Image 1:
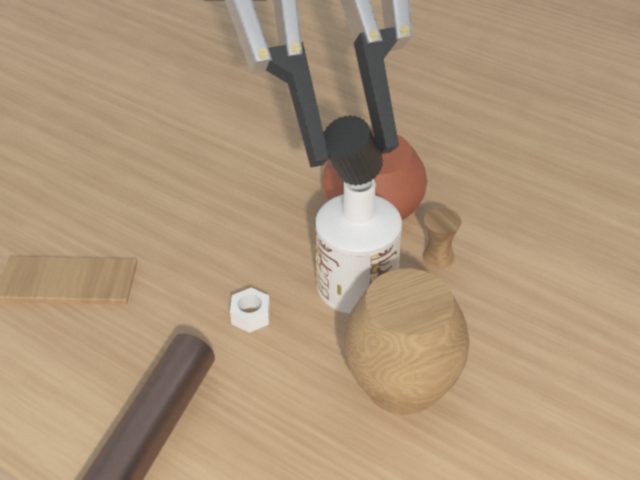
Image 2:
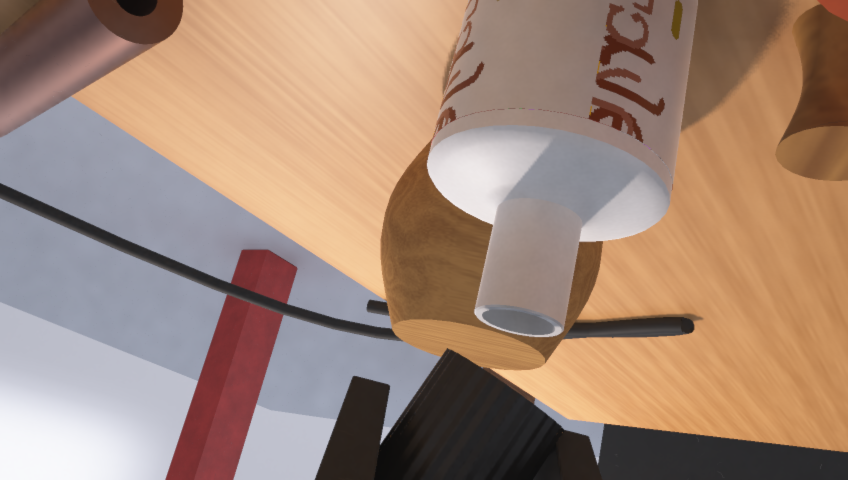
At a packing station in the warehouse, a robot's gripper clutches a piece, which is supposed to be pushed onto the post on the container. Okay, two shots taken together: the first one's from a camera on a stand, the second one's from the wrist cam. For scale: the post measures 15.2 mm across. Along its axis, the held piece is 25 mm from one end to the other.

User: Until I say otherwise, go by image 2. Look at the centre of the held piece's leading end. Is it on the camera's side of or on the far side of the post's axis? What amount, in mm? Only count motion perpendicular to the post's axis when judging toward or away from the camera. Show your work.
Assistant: Image 2: leading end at (504, 389), post at (518, 322)
Image 1: leading end at (359, 164), post at (359, 183)
Let g be the gap along the axis, d the offset away from image 2's camera, and s the offset to the right in image 2
s ≈ -0.1 mm
In image 2 it looks 11.1 mm out along the axis: 0.96 g + 0.28 d = 11.1
In image 1 it looks 8.8 mm out along the axis: 0.76 g - 0.57 d + 0.32 s = 8.8
Solving: g = 11.6 mm, d = -0.1 mm
=> 0.1 mm to the camera's side
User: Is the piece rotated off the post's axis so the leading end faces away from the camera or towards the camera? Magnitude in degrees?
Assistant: 8° towards
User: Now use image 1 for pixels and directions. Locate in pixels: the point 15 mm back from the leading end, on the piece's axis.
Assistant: (351, 147)
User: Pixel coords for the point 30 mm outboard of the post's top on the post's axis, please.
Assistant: (360, 134)
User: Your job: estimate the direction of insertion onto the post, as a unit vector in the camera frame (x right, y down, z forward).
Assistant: [0.01, 0.71, 0.70]
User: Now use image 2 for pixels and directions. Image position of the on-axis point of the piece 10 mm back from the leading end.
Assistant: (469, 440)
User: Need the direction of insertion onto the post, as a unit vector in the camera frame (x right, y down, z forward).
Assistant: [0.23, -0.91, 0.35]
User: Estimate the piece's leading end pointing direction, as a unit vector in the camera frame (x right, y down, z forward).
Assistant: [0.58, -0.80, 0.16]
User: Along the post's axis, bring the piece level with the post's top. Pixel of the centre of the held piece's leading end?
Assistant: (517, 322)
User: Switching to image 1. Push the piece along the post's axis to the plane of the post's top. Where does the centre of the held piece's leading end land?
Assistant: (359, 183)
